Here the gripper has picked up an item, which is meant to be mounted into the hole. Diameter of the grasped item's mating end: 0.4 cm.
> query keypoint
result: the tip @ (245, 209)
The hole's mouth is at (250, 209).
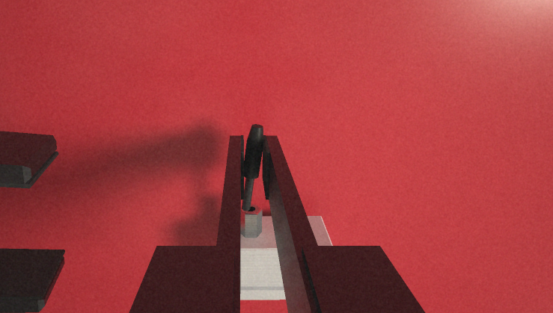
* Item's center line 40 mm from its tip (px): (257, 128)
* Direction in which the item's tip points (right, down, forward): [-0.11, 0.91, 0.39]
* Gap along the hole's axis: 1 mm
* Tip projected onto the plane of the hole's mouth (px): (245, 211)
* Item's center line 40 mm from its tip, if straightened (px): (244, 127)
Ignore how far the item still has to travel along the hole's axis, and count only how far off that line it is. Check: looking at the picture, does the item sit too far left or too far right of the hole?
Too far left
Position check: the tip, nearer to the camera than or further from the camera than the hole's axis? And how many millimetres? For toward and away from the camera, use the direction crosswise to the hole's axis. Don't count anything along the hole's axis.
Nearer, 2 mm
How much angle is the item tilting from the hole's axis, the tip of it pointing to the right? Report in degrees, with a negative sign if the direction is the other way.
-7.3
